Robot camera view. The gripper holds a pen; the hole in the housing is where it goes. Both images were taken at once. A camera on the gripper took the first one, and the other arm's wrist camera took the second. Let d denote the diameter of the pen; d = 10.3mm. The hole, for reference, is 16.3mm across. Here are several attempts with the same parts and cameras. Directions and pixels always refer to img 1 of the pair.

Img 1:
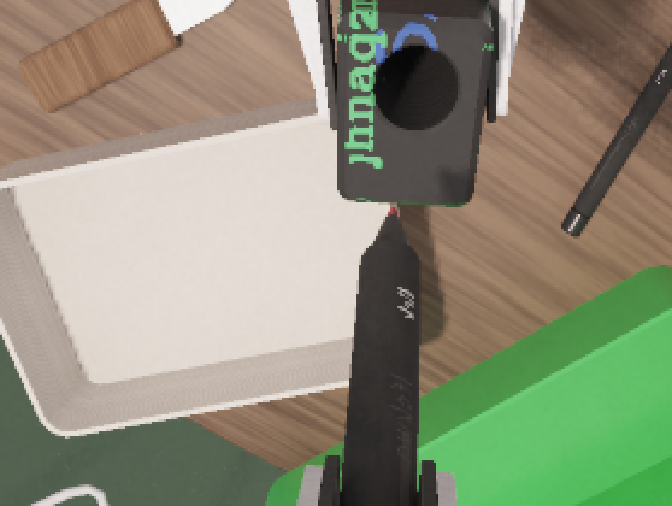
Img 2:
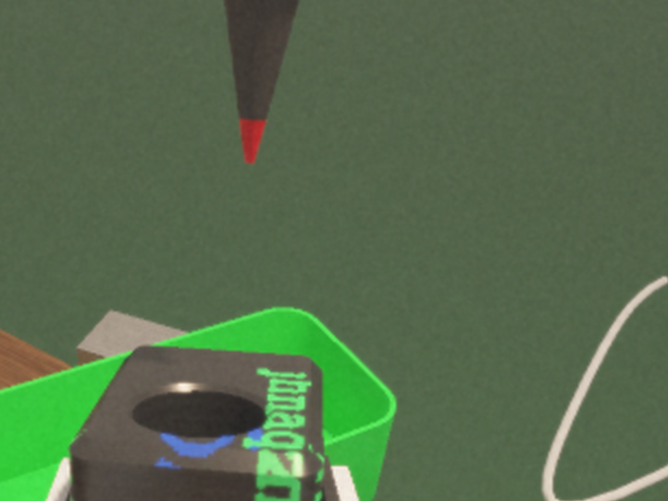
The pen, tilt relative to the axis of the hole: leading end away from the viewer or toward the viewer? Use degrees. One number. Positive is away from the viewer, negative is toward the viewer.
2
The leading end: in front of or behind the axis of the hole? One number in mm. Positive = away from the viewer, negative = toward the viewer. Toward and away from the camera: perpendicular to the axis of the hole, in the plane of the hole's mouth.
7.8
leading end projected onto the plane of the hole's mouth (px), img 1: (393, 130)

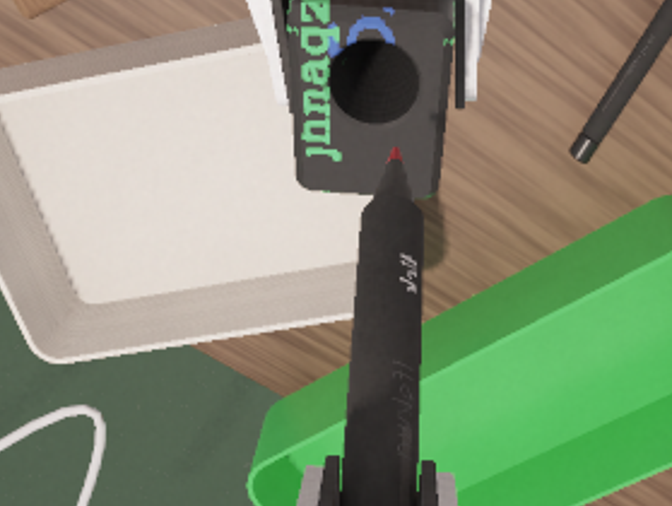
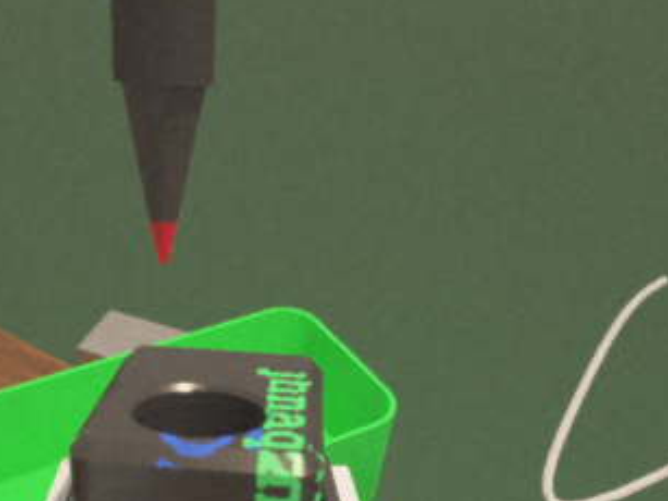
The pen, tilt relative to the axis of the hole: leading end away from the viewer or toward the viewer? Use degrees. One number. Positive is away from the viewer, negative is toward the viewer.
0
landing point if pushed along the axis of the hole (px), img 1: (399, 87)

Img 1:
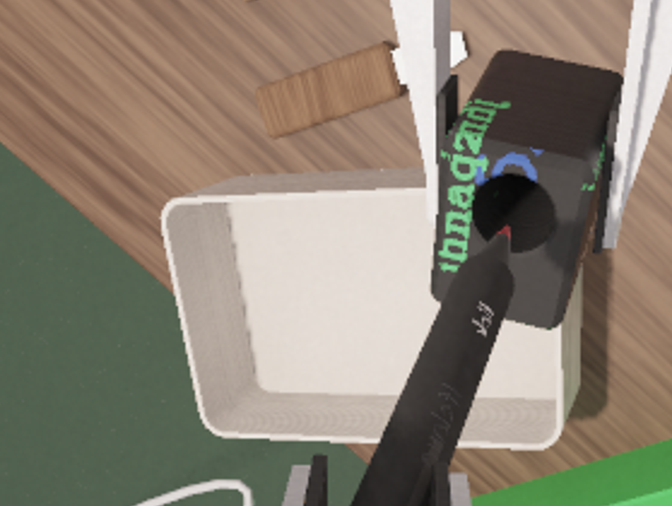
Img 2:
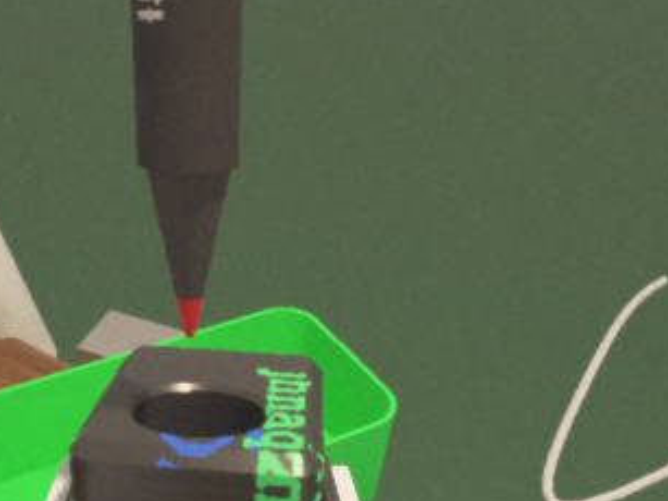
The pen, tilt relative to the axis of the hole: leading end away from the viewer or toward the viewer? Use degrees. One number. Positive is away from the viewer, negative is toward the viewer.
3
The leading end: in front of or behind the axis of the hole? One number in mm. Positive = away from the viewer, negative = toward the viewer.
-3.9
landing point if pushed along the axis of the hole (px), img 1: (519, 199)
